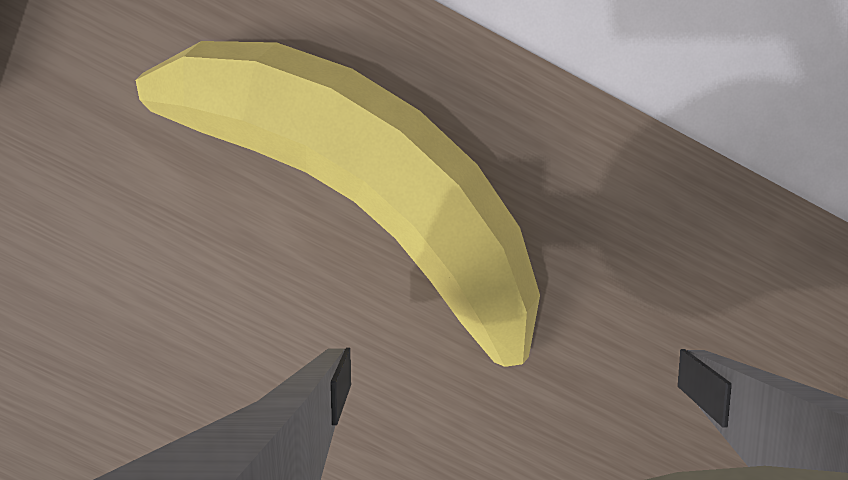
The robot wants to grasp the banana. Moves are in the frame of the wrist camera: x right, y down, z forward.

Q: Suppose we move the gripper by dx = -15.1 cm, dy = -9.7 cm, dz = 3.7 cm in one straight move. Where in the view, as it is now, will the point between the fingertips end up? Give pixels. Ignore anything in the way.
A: (10, 26)

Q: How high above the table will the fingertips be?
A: -1.0 cm

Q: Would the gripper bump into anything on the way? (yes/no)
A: yes
